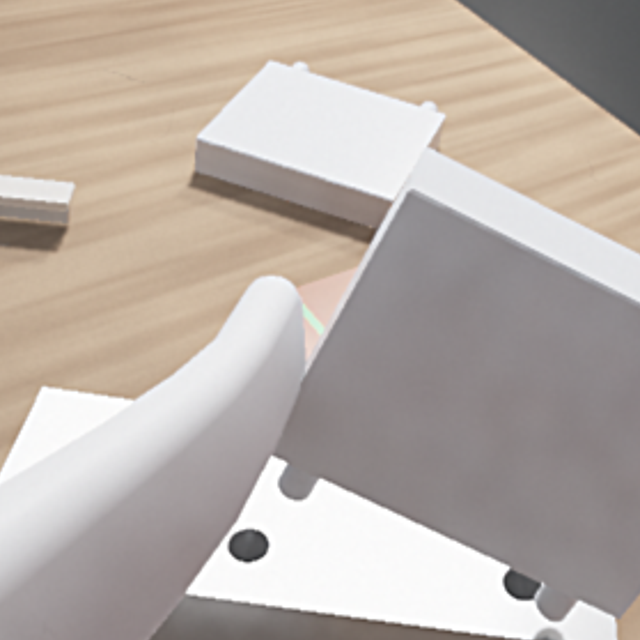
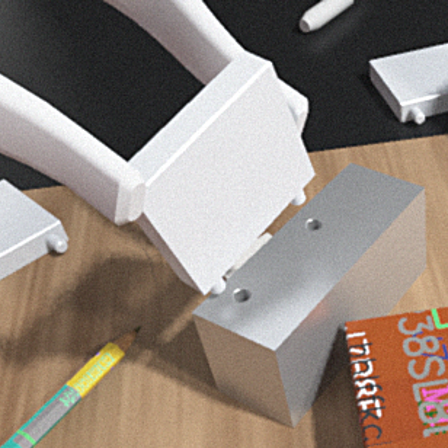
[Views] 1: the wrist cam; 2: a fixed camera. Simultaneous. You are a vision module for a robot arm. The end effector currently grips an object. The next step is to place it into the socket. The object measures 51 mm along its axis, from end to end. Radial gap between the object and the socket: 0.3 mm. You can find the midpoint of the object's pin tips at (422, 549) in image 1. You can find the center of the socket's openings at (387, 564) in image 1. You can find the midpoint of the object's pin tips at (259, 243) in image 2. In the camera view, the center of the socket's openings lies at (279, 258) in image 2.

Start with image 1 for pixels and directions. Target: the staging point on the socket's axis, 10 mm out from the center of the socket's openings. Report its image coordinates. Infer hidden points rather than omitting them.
(398, 513)
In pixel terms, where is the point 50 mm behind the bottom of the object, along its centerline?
(609, 272)
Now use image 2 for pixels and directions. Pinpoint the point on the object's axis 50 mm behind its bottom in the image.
(192, 123)
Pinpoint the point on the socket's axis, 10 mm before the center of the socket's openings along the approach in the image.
(274, 233)
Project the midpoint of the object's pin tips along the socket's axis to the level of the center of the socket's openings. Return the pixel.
(263, 262)
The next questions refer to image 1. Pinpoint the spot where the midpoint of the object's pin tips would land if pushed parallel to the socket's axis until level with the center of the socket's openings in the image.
(412, 589)
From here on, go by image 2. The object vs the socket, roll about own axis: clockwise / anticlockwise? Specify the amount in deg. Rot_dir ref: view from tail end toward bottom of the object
clockwise, 7 degrees
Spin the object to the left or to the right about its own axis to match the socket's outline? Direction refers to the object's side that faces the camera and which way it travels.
right
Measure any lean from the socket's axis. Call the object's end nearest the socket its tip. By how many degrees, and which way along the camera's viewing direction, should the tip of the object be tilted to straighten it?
11° toward the camera
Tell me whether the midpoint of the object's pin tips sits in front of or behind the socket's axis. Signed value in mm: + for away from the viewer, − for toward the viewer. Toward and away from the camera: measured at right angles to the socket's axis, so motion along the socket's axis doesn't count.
-0.4
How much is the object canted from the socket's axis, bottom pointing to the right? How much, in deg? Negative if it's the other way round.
10
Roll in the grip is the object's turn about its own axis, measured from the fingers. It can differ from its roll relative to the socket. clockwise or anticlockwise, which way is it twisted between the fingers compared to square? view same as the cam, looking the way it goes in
clockwise
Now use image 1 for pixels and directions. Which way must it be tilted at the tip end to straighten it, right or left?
right
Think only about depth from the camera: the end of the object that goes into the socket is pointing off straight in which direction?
Toward the camera
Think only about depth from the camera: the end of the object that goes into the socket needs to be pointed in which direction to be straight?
Away from the camera
